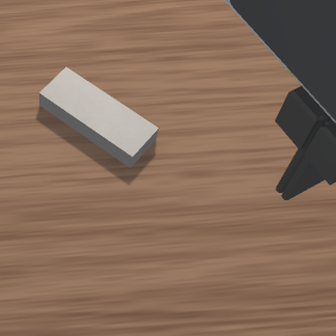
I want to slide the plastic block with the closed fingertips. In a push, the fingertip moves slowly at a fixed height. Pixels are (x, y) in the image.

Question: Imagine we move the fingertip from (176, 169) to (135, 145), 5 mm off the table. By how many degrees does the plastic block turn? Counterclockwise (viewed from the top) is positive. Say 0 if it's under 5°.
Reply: 0
